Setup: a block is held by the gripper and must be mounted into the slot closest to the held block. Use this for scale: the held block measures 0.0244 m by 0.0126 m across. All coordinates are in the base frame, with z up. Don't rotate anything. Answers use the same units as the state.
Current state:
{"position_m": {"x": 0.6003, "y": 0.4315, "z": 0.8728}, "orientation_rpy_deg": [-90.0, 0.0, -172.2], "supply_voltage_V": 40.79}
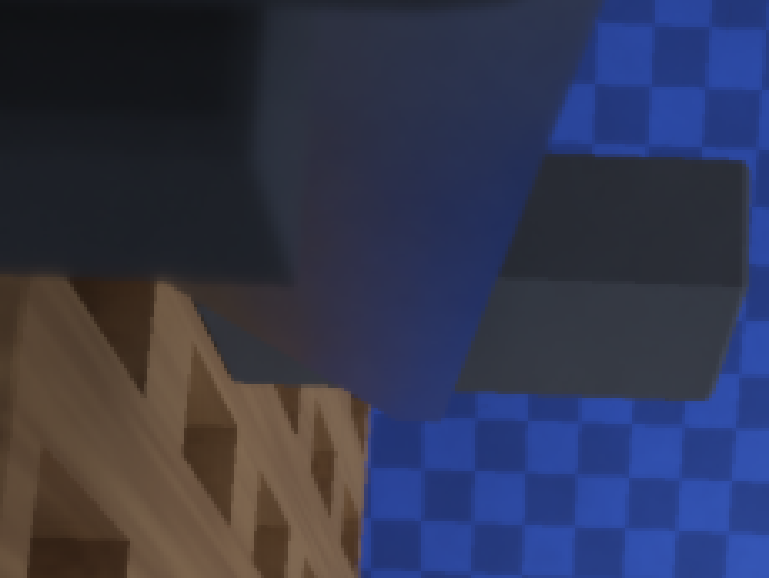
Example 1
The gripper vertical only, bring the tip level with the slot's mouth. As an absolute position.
{"x": 0.6003, "y": 0.4315, "z": 0.8632}

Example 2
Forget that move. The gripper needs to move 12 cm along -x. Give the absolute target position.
{"x": 0.4803, "y": 0.4315, "z": 0.8728}
